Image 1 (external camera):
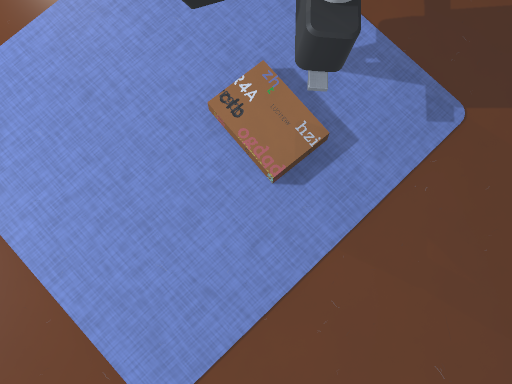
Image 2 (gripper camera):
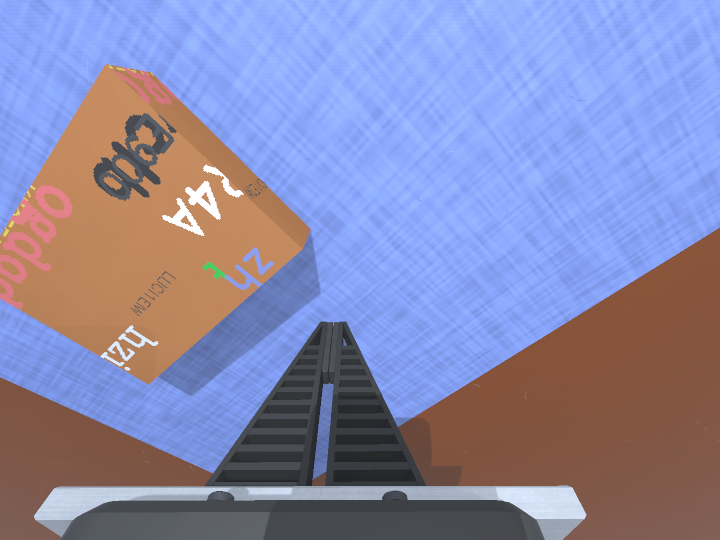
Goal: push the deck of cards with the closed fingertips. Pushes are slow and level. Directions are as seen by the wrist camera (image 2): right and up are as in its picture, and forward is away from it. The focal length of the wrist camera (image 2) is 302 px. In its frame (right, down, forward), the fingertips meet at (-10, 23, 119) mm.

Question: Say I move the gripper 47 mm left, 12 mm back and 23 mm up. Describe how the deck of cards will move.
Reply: It slides along with almost no turn.

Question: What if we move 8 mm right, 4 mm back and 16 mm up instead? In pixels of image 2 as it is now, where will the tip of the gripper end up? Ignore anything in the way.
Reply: (352, 288)
